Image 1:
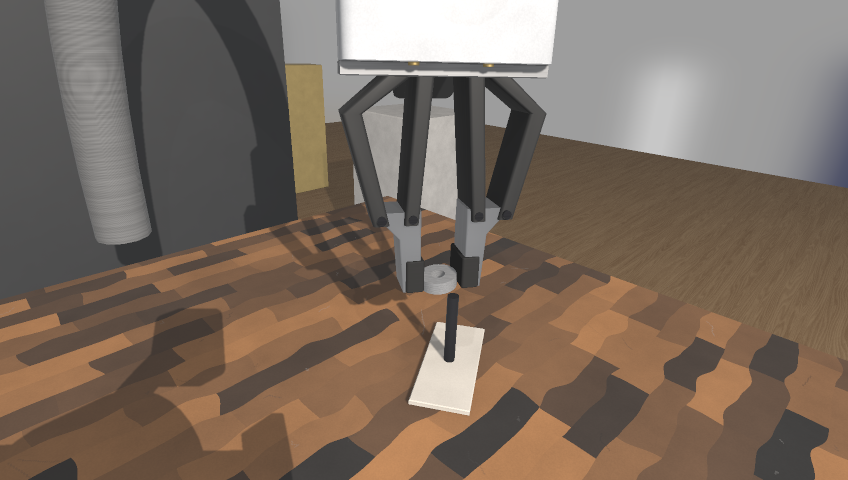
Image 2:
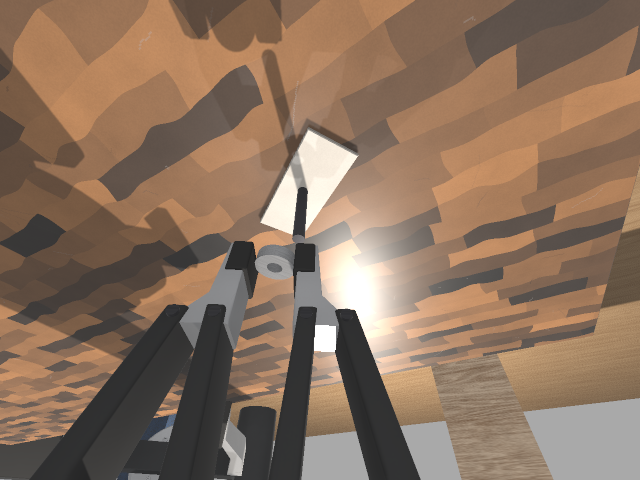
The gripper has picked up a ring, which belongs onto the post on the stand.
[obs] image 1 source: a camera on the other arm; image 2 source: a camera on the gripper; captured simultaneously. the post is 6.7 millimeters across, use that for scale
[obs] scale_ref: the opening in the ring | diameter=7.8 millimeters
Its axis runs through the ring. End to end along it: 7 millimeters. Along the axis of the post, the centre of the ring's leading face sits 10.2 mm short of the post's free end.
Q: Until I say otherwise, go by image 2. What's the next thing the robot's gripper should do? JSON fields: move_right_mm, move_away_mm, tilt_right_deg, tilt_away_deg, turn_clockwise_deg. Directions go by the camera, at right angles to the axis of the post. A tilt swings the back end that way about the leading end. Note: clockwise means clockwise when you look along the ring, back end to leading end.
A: {"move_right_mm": 9.6, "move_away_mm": -4.7, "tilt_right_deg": 6, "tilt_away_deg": -3, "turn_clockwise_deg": 0}

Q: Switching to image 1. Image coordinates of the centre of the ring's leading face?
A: [438, 284]

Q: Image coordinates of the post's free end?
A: [453, 295]

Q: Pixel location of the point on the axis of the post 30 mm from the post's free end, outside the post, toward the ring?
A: [456, 247]

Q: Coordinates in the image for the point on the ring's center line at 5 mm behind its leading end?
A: [437, 276]

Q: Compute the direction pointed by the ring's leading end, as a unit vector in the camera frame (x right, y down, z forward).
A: [0.06, 0.89, 0.46]

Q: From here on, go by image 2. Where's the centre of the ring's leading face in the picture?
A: [277, 257]

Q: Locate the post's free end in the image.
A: [298, 239]

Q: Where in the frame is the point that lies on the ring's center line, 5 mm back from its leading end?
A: [275, 264]

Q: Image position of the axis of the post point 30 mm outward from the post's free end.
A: [294, 285]

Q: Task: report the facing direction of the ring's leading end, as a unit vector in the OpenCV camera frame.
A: [0.11, -0.73, 0.68]

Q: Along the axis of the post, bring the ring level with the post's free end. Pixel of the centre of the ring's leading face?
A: [279, 243]

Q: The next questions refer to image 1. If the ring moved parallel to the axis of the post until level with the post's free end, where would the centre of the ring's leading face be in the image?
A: [437, 300]

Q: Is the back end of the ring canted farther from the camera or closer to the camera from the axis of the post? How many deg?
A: 4° closer
